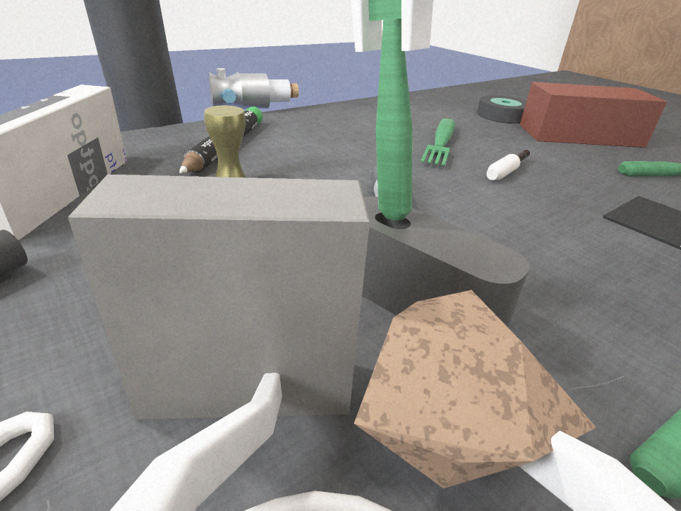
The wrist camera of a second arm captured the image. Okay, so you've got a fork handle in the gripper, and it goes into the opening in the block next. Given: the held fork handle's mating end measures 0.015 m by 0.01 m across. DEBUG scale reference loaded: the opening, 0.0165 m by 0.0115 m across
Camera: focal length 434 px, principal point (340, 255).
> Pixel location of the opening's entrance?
(392, 220)
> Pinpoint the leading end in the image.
(395, 217)
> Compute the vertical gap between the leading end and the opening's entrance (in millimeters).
1 mm
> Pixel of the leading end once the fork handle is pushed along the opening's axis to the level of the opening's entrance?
(394, 218)
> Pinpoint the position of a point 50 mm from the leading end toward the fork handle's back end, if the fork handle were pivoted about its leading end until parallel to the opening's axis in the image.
(412, 98)
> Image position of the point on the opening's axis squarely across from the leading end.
(393, 218)
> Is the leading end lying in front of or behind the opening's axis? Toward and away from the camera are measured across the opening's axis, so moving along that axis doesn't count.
behind
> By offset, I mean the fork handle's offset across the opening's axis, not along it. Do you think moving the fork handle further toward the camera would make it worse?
No
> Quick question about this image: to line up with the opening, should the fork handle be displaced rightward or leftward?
It should be displaced leftward.
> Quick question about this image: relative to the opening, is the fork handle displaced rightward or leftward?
It's displaced rightward.
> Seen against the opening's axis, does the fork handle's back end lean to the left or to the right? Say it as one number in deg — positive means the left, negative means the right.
8
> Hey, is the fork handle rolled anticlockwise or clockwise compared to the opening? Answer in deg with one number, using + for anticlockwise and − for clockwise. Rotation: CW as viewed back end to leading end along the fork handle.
4
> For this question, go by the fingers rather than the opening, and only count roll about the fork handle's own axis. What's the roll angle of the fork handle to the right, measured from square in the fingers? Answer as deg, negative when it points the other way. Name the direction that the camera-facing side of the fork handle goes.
10
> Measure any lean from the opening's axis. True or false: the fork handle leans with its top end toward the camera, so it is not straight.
False
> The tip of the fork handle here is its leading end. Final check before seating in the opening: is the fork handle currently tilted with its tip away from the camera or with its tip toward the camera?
It is tilted with its tip 5° toward the camera.
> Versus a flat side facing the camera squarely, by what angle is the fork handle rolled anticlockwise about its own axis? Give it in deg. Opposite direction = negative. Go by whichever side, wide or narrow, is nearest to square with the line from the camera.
-31
